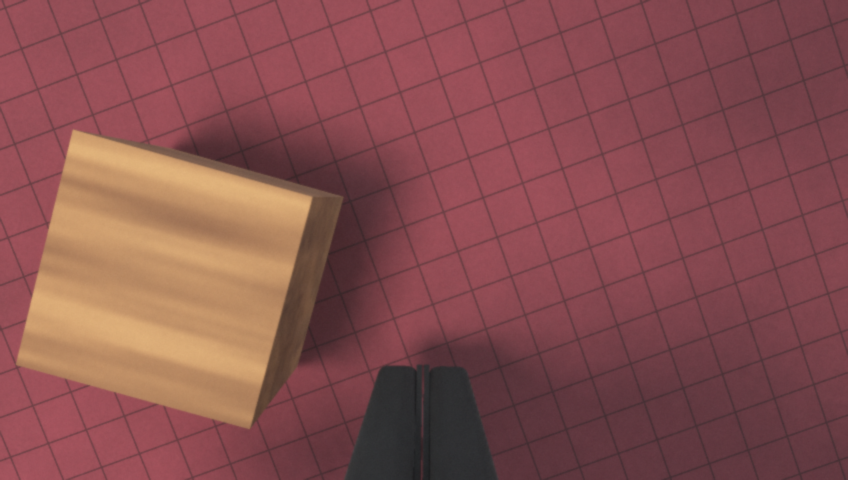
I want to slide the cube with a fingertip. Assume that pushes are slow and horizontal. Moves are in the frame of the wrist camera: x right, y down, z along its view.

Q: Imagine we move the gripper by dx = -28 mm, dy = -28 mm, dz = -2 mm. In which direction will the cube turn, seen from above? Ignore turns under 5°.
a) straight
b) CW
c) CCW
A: c

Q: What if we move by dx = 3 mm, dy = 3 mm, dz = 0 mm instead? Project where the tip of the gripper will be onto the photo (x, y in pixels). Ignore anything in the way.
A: [441, 394]

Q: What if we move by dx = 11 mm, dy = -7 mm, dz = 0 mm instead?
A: [480, 337]
